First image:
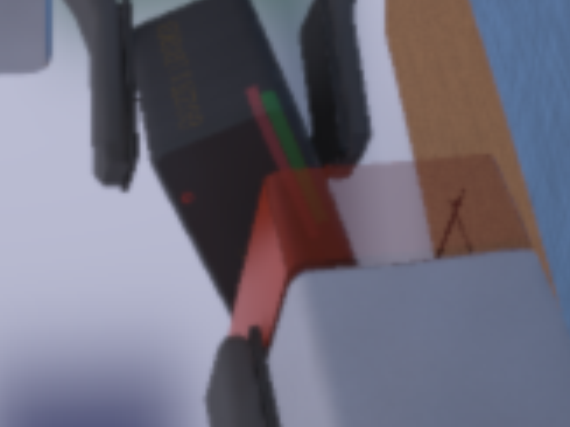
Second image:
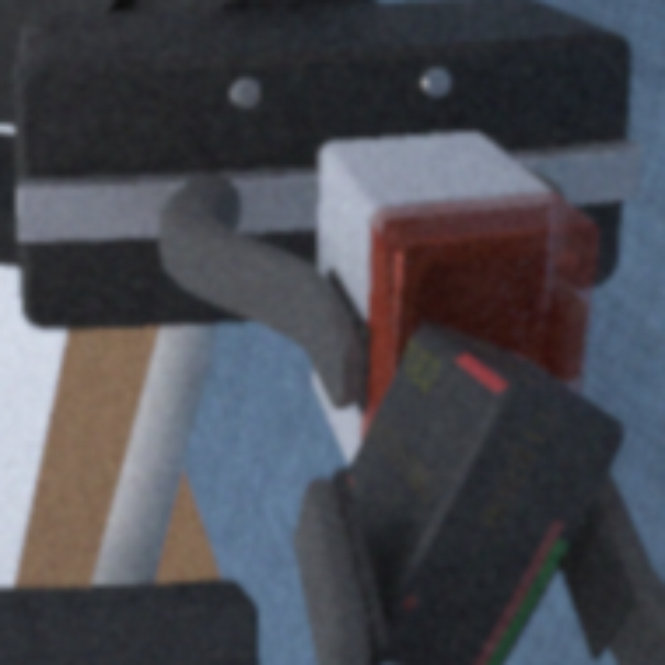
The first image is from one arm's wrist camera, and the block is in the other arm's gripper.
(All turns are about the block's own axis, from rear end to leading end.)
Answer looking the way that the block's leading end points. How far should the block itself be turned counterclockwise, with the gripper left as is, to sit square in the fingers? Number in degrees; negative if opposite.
26
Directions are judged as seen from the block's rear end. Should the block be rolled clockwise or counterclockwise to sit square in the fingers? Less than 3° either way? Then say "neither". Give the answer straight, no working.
Counterclockwise
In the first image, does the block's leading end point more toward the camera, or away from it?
Toward
